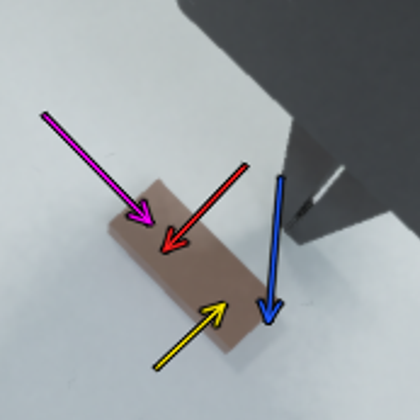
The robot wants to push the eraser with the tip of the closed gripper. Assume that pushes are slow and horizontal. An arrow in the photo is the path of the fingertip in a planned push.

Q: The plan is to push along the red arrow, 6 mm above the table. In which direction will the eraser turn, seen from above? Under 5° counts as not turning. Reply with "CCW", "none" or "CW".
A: CCW
